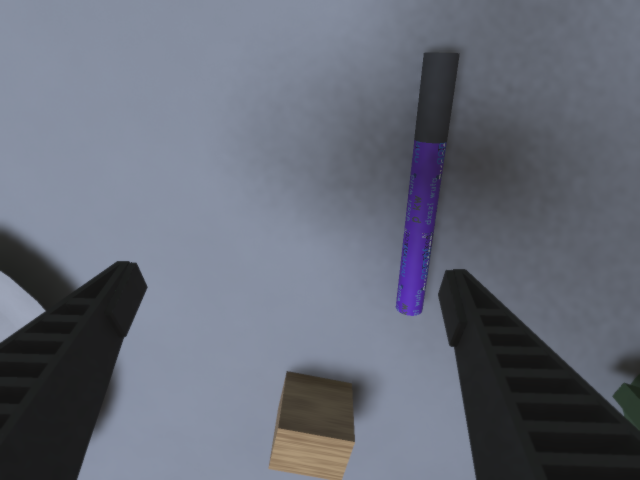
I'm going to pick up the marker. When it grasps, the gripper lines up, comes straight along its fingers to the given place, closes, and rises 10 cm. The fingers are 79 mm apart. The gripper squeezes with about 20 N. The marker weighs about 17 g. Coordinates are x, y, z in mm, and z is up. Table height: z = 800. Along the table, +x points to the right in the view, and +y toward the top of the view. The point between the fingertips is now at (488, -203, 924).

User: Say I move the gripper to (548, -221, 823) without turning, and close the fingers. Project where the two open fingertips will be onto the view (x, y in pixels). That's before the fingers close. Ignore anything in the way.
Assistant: (351, 211) and (509, 214)

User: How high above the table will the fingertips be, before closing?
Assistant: 23 mm

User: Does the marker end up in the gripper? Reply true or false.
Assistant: false

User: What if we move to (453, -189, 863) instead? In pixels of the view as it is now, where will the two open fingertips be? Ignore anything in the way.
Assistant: (115, 166) and (316, 169)

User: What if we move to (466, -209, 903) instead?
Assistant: (106, 256) and (352, 262)

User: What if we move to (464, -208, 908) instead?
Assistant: (91, 262) and (347, 269)
